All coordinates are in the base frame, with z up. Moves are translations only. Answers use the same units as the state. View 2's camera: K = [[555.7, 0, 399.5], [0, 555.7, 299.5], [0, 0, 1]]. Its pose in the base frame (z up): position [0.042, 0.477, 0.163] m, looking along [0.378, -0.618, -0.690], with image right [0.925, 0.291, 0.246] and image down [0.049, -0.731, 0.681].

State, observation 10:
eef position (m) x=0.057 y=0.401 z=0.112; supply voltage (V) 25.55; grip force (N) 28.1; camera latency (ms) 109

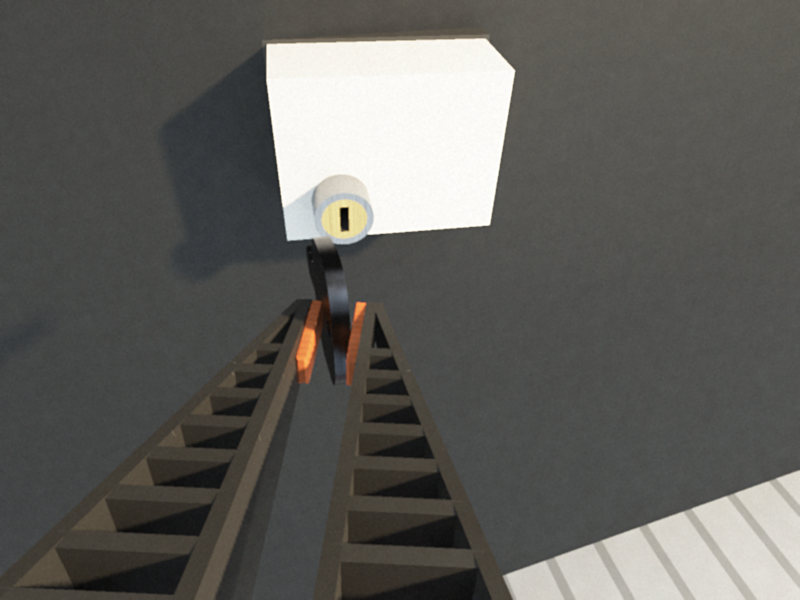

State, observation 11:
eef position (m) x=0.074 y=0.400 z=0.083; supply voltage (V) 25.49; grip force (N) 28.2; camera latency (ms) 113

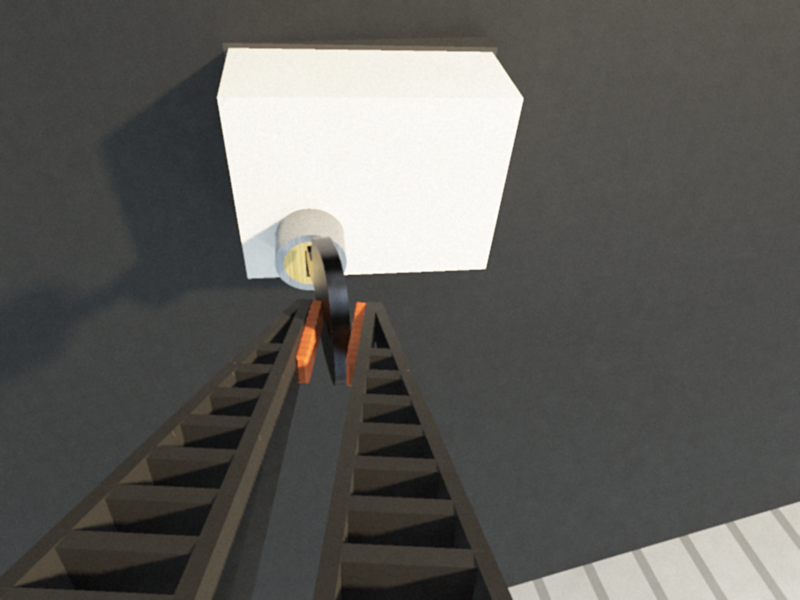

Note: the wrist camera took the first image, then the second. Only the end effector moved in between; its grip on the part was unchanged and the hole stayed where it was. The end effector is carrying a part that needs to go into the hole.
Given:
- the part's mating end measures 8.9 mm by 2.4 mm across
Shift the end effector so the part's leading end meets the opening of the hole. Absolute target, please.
x=0.076 y=0.393 z=0.079
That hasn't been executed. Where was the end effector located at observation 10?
x=0.057 y=0.401 z=0.112
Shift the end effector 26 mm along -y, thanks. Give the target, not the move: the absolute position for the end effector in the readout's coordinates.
x=0.074 y=0.374 z=0.083
